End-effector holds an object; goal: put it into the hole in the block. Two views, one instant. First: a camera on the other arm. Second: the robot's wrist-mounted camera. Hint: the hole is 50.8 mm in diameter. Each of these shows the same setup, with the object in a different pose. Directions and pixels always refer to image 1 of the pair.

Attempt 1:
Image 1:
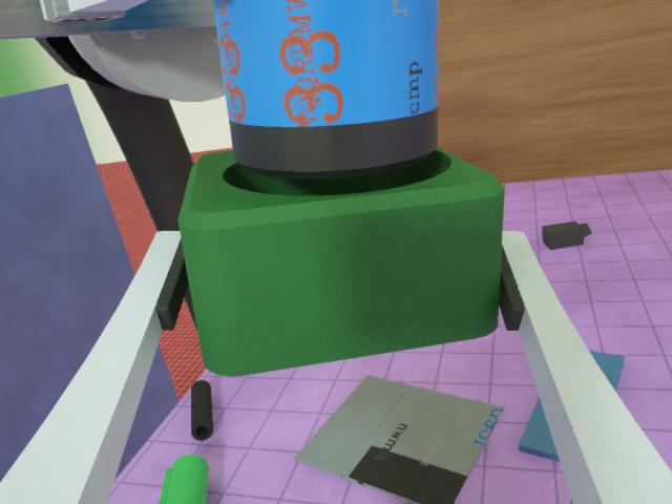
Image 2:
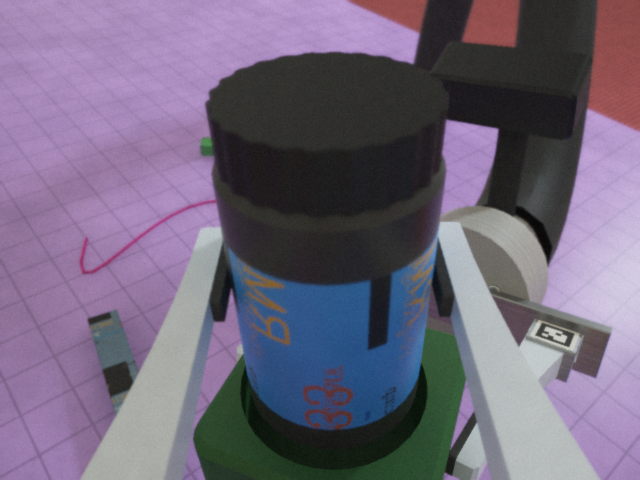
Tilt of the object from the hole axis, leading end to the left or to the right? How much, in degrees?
0 deg
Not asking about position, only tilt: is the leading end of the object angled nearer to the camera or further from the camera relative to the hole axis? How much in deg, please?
0 deg
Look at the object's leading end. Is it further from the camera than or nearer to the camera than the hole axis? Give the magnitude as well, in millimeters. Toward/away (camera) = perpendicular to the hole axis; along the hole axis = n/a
0.0 mm
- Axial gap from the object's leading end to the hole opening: 1.8 mm

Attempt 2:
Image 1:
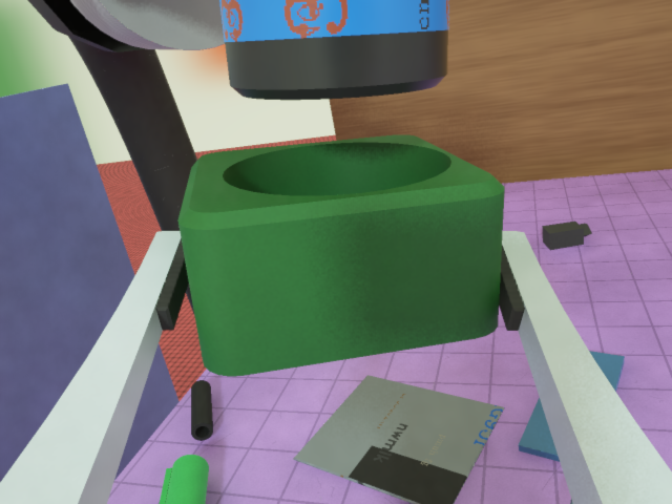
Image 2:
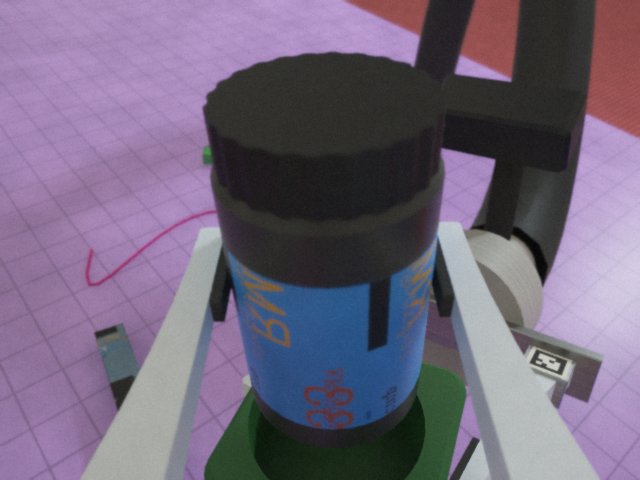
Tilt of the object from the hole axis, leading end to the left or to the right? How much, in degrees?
0 deg
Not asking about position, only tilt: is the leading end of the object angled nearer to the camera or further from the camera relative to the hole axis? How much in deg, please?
0 deg
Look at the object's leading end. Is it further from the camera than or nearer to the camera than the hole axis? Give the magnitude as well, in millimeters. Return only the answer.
Nearer, 2.1 mm
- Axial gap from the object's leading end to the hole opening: 16.6 mm
